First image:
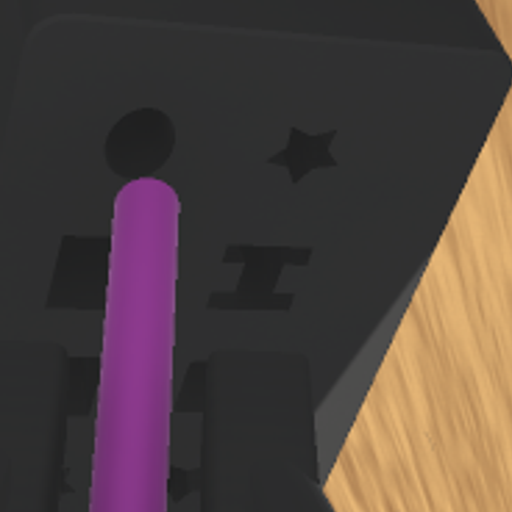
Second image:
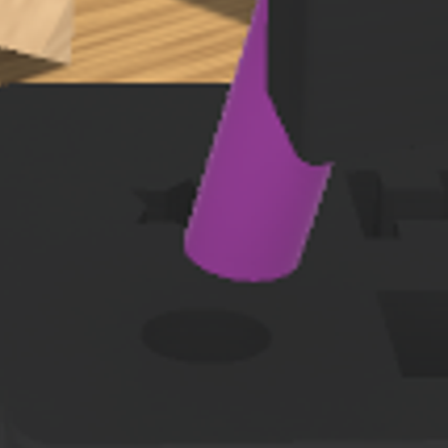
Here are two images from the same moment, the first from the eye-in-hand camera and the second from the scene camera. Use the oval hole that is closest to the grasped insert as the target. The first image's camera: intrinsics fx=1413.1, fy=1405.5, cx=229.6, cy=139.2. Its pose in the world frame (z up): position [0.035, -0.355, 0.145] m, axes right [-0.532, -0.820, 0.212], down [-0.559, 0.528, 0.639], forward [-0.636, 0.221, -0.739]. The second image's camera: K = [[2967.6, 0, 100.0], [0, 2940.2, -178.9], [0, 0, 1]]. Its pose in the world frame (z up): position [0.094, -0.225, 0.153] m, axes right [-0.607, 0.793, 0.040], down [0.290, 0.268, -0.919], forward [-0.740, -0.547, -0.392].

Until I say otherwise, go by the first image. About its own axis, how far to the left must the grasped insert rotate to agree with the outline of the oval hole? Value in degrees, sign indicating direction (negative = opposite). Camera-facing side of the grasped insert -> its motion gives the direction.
-9
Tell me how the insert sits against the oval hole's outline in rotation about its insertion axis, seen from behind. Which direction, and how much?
Counterclockwise, 9 degrees
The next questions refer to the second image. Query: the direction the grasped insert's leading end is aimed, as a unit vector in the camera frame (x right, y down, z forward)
[-0.21, 0.82, 0.53]
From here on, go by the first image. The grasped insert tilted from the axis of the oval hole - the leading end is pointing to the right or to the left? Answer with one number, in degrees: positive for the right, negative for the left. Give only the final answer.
+13
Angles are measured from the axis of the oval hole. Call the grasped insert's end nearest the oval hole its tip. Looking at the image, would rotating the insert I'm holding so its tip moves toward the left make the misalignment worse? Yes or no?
No
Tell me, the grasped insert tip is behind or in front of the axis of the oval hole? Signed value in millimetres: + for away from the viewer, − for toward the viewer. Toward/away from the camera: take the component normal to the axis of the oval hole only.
+1.8
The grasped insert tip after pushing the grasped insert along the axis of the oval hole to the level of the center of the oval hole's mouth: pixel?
[135, 160]
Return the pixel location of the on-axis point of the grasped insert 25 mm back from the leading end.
[132, 443]
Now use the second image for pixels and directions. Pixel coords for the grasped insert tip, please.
[241, 249]
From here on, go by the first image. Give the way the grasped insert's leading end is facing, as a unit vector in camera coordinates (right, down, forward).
[0.01, -0.73, 0.68]
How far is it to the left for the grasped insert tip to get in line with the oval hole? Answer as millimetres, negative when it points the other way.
-0.8
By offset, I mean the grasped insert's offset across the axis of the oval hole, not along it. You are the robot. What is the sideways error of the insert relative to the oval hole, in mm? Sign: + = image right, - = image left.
-0.8 mm
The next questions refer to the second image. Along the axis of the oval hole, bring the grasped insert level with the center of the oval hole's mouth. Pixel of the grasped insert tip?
[236, 335]
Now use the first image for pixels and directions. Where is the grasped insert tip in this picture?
[146, 206]
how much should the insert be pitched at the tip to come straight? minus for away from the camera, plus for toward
-4°
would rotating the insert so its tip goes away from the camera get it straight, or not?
yes
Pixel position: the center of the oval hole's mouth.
[140, 144]
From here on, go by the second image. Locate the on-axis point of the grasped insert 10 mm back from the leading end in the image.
[278, 134]
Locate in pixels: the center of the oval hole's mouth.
[206, 335]
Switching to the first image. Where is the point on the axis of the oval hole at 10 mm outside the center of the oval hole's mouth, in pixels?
[158, 215]
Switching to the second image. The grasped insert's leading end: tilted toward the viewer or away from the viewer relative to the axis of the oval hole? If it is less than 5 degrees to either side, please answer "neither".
Away
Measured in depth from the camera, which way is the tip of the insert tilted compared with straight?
Away from the camera
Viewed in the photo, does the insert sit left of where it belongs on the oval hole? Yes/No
No
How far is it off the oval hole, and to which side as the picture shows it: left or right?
2.0 mm to the right
